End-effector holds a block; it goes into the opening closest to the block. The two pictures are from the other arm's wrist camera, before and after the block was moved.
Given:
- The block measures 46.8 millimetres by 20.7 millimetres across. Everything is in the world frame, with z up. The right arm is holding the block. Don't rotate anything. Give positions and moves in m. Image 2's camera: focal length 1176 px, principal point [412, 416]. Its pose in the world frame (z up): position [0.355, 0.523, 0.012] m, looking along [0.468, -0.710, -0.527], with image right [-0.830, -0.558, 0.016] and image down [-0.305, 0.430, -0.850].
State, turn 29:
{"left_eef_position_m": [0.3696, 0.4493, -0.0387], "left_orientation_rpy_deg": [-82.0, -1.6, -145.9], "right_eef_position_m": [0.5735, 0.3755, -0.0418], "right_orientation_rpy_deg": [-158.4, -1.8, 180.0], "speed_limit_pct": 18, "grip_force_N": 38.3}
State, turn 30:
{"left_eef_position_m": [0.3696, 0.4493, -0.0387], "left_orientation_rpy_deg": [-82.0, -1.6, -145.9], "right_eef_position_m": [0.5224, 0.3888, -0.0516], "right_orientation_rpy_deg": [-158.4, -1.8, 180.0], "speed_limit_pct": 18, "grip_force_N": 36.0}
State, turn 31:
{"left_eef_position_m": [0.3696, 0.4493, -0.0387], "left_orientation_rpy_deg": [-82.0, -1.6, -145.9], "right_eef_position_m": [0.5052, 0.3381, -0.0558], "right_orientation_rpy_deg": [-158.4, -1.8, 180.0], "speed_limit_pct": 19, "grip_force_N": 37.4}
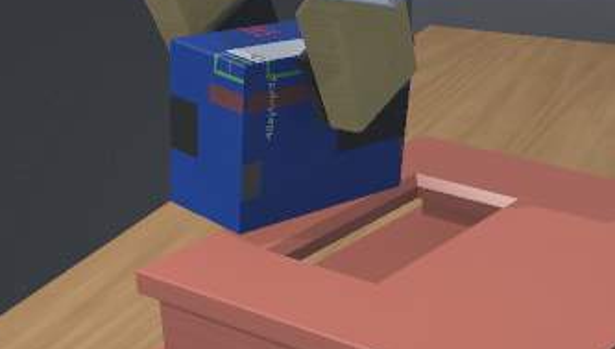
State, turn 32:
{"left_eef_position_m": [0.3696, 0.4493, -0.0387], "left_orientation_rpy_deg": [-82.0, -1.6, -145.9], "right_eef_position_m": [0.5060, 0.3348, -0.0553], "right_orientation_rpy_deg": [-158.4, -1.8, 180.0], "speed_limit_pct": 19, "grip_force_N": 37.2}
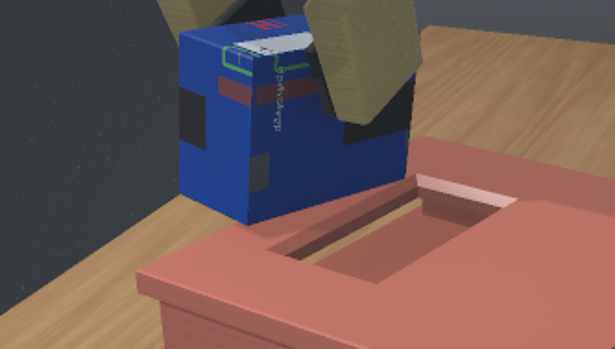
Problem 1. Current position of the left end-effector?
[0.3696, 0.4493, -0.0387]
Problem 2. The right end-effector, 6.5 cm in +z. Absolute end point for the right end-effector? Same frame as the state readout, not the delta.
[0.5060, 0.3348, 0.0097]
